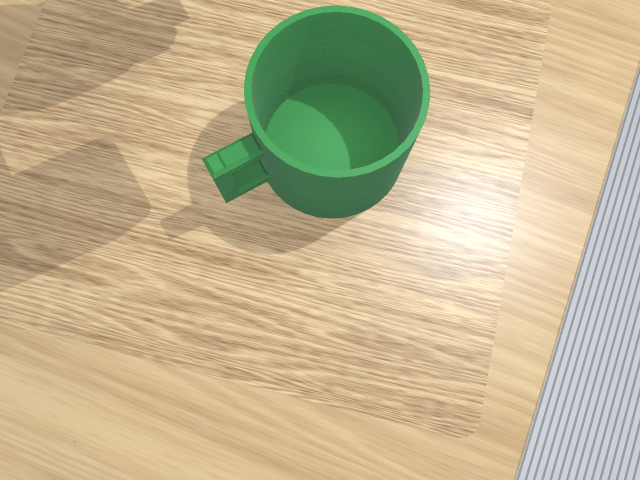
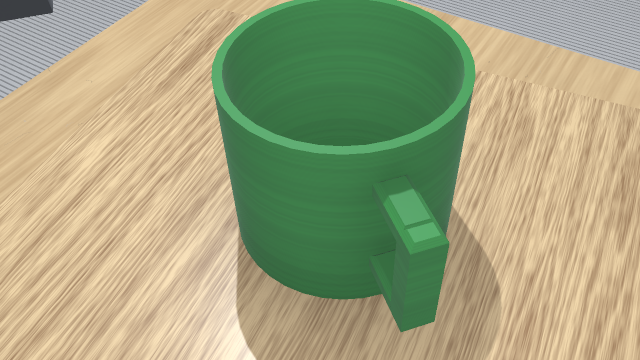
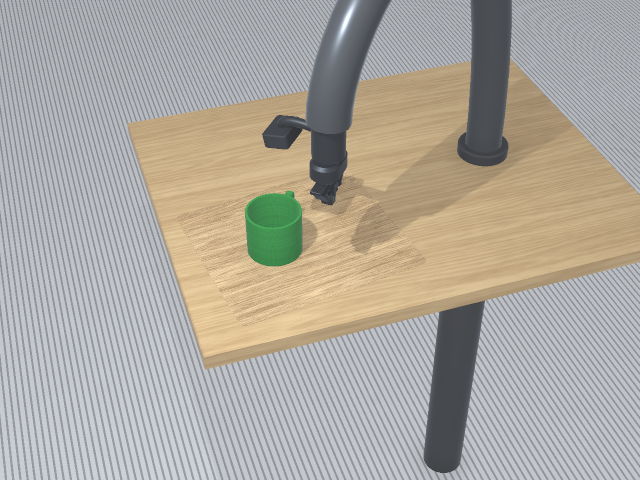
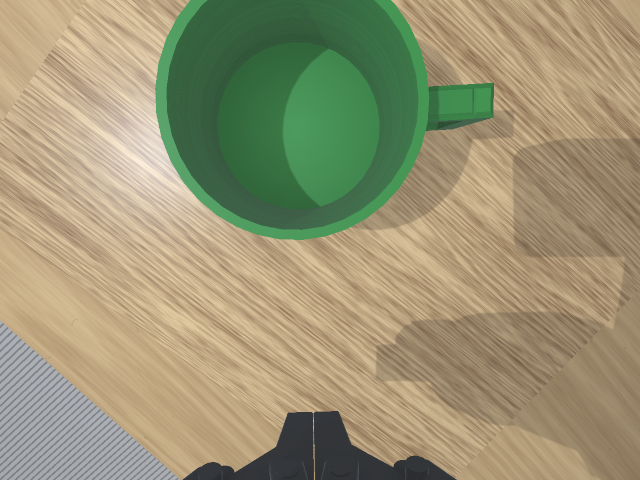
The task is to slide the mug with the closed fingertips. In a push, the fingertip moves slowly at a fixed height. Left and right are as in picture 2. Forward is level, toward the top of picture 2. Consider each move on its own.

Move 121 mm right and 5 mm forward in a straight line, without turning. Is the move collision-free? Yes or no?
Yes

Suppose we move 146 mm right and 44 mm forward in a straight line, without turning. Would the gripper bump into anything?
No

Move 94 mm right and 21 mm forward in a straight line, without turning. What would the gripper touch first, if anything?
Nothing

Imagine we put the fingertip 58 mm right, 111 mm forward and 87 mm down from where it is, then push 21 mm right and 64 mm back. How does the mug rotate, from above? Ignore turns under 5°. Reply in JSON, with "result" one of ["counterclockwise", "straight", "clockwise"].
{"result": "straight"}
